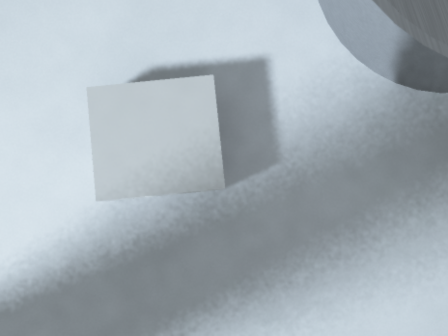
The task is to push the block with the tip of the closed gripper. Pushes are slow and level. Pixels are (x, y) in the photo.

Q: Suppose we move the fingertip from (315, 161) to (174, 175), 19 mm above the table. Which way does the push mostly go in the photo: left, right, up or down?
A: left

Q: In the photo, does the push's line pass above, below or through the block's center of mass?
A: Below it

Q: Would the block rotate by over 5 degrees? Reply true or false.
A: true
